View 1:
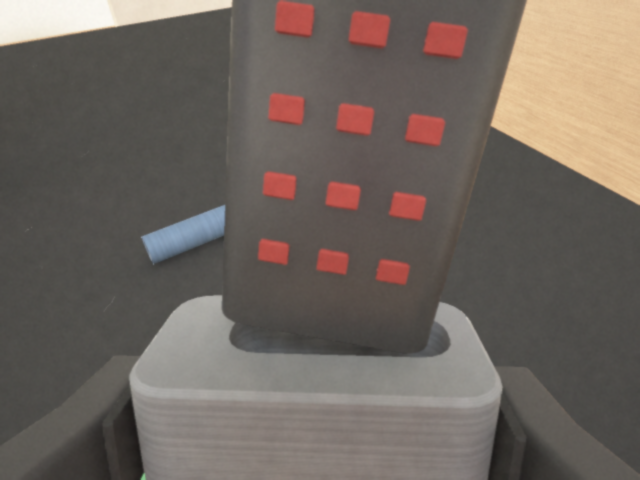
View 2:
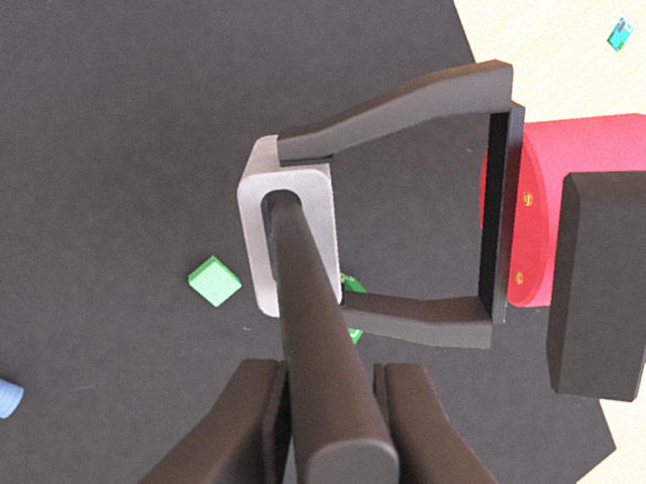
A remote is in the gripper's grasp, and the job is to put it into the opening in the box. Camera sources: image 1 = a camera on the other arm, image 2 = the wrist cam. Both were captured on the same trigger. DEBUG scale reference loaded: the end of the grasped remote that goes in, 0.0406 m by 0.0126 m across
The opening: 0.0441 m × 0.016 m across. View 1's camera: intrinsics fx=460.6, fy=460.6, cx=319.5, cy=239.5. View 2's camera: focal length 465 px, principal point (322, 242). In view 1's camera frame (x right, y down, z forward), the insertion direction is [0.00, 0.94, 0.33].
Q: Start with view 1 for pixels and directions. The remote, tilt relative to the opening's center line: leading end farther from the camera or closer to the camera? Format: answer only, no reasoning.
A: farther

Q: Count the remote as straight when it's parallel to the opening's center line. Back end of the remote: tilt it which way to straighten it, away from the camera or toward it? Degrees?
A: Away from the camera, 7°

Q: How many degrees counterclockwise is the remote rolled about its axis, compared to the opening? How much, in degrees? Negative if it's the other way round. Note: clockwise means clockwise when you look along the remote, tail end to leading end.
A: -4

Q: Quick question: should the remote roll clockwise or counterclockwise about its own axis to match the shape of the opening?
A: counterclockwise

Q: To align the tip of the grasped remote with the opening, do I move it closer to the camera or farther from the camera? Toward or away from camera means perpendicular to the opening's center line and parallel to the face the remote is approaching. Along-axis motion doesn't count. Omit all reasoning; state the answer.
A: farther

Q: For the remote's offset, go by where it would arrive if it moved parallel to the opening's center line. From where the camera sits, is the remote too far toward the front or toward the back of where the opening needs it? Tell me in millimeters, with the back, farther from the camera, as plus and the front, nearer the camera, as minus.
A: -0.9 mm

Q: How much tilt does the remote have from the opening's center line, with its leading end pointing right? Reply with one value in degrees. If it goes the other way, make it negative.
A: -7

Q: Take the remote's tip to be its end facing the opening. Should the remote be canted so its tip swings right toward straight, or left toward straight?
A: Right
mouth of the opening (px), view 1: (338, 332)
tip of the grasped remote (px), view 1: (324, 320)
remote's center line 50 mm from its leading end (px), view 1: (366, 50)
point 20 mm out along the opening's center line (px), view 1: (340, 239)
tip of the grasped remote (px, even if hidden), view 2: (289, 250)
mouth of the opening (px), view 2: (286, 240)
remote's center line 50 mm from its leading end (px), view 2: (301, 307)
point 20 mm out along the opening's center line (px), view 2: (284, 265)
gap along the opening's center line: 3.3 mm
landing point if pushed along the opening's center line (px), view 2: (289, 247)
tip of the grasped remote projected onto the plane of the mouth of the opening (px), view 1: (324, 334)

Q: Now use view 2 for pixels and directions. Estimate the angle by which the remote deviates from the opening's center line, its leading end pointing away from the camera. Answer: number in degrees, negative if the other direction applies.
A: 9

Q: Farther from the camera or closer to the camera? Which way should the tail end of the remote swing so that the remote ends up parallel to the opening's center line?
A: farther
